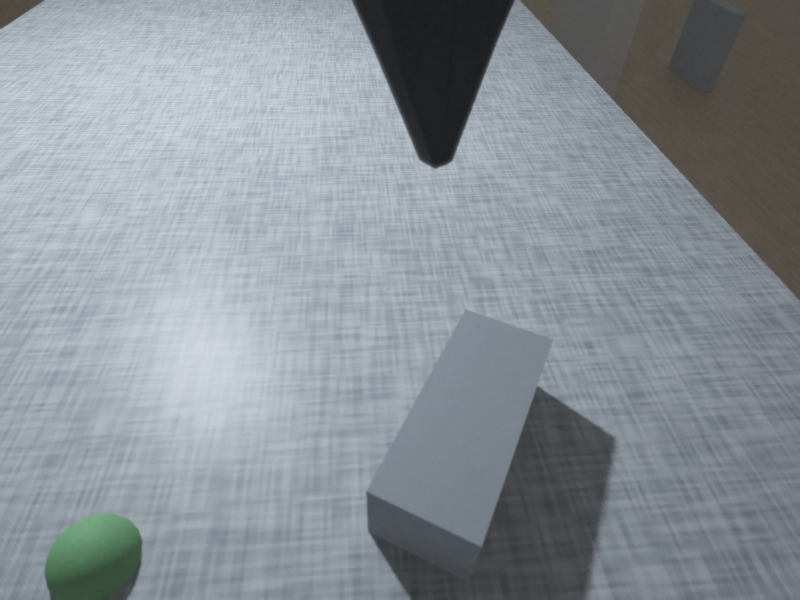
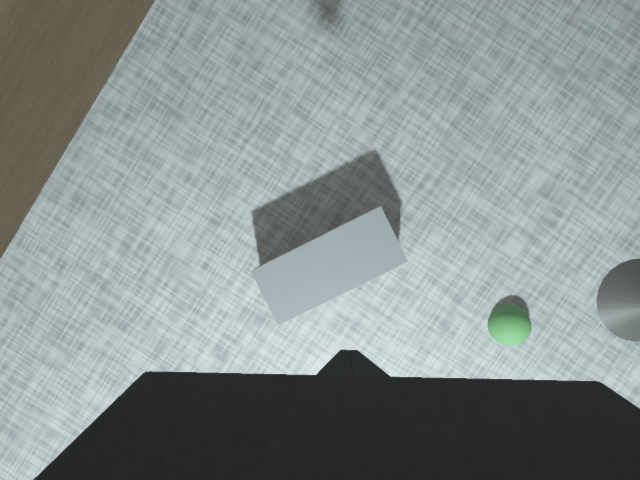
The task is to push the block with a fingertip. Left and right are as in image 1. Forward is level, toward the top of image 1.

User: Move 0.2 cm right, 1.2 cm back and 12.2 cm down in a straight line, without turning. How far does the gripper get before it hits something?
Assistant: About 9.4 cm
